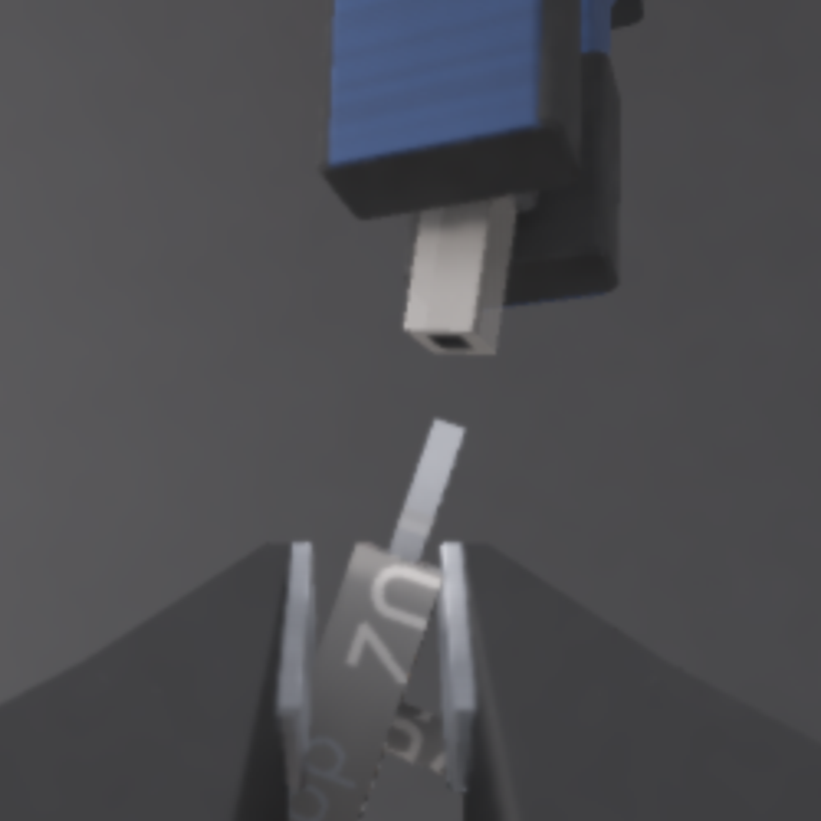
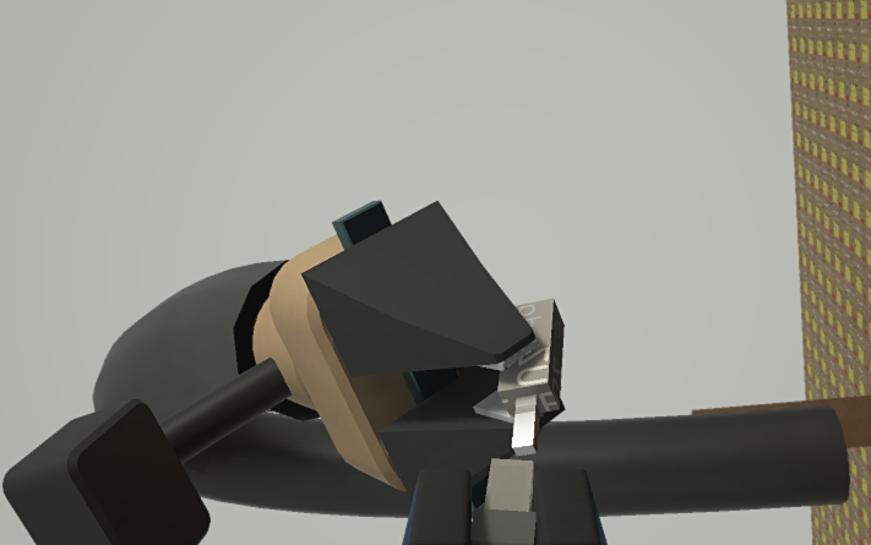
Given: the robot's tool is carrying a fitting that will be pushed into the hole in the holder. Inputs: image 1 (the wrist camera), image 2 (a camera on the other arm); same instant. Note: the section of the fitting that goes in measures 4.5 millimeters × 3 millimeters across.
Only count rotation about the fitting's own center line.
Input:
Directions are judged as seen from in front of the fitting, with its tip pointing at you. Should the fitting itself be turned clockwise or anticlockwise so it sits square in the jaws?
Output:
Anticlockwise
